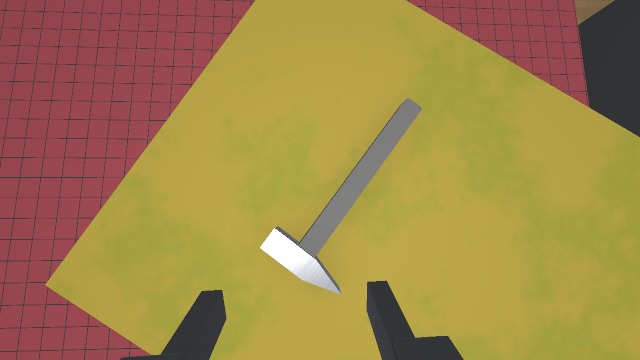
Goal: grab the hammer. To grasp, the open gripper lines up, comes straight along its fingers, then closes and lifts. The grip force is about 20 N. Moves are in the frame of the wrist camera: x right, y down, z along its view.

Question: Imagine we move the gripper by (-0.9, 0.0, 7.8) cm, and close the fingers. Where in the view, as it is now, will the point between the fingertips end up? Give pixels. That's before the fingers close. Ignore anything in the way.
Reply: (295, 251)

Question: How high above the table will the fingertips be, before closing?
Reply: 0.9 cm

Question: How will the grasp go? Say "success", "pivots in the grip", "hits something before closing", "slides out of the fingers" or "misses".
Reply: success
